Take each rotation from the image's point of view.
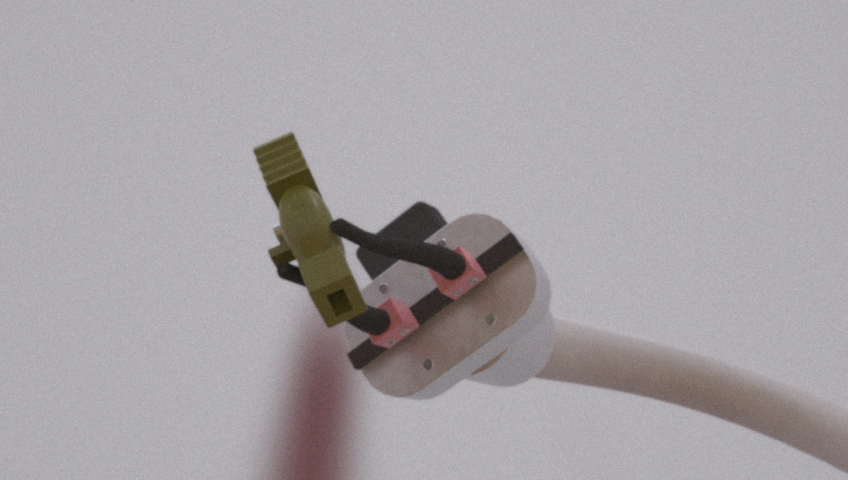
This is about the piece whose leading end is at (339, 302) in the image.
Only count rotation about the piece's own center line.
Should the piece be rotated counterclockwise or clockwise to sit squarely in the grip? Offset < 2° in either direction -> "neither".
counterclockwise
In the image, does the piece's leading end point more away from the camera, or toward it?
toward
